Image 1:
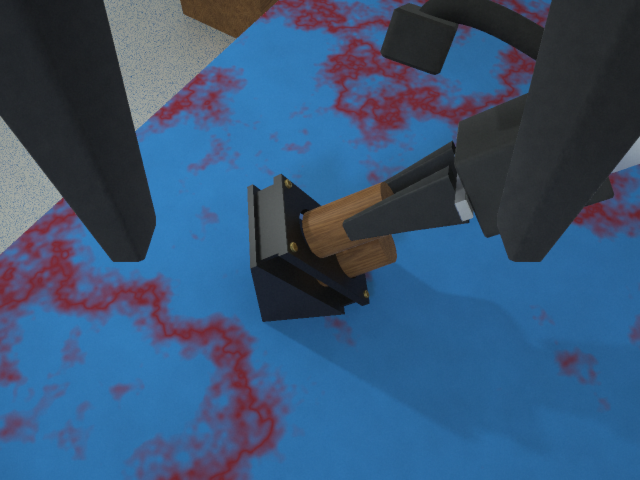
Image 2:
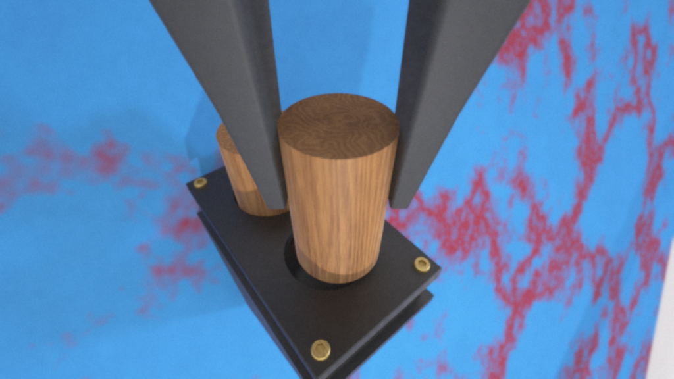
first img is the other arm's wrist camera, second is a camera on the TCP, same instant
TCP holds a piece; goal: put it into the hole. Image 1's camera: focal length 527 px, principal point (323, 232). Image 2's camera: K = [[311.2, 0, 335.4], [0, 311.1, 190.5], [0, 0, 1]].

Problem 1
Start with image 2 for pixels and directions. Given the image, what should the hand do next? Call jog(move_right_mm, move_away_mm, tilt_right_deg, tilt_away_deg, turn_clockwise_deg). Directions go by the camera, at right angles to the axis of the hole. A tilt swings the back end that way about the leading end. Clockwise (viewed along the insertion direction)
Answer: jog(-3.7, -0.3, 0, -2, 0)
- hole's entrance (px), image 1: (313, 232)
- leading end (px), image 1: (315, 234)
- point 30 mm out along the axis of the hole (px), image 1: (353, 216)
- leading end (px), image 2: (337, 245)
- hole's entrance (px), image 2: (327, 249)
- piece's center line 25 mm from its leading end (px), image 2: (337, 199)
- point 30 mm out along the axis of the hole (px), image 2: (326, 196)
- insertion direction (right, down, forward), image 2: [0.00, 0.69, 0.72]
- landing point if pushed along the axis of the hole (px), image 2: (337, 248)
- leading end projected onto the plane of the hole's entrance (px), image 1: (312, 235)
